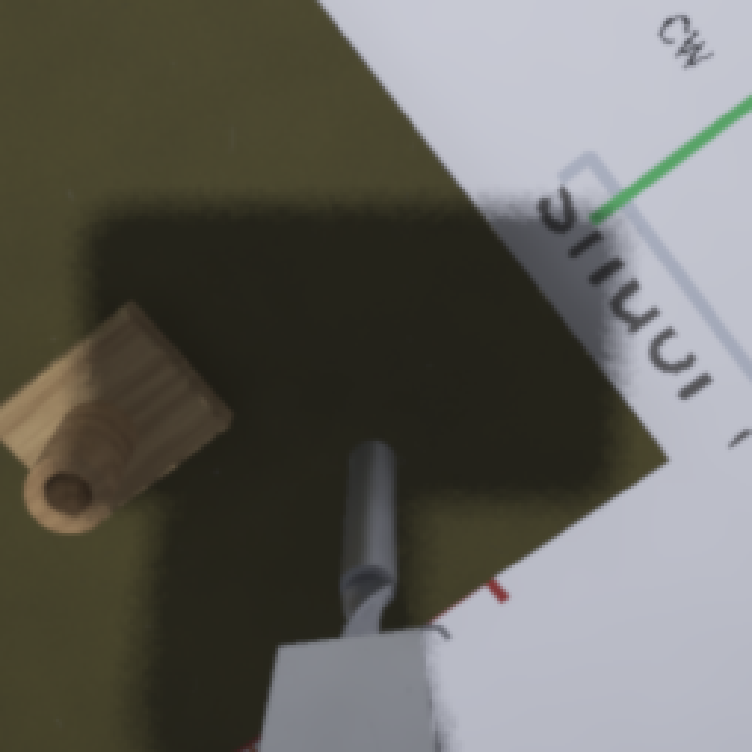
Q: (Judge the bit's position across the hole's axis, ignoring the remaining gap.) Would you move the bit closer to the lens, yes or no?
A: No

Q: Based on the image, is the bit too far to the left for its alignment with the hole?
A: No

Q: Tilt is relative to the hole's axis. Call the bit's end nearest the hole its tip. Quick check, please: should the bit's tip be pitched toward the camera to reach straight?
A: No

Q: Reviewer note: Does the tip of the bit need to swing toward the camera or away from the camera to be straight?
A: The tip needs to swing 4° away from the camera.
